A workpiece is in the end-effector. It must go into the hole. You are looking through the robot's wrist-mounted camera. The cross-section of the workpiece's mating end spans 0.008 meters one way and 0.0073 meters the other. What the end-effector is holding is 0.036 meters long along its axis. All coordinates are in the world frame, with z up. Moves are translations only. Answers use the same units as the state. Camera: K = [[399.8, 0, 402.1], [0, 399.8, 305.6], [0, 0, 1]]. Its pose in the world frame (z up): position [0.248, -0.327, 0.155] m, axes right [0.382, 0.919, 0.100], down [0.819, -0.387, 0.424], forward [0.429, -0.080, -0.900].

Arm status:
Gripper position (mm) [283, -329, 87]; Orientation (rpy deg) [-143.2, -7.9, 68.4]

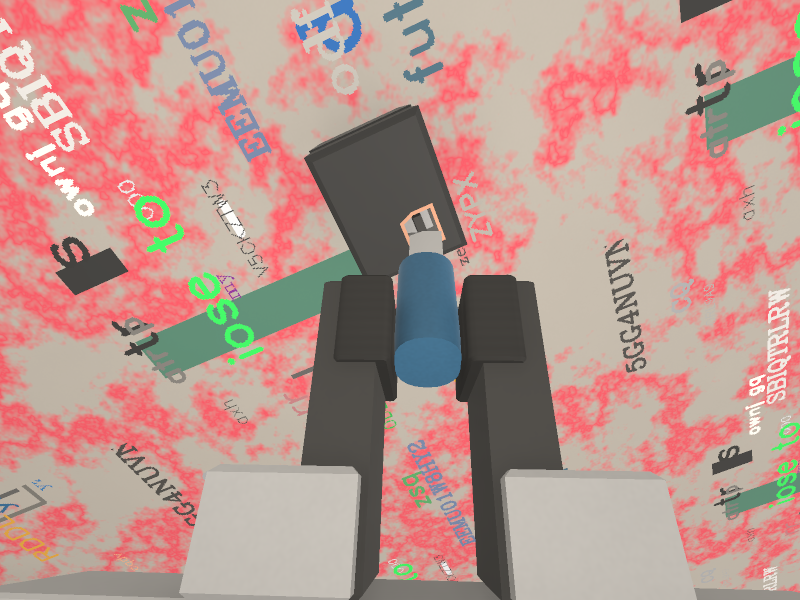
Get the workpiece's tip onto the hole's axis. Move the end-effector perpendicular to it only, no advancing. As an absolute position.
[281, -328, 87]
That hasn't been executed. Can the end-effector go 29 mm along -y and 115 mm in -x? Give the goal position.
[168, -358, 87]
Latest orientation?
[-143.2, -7.9, 68.4]
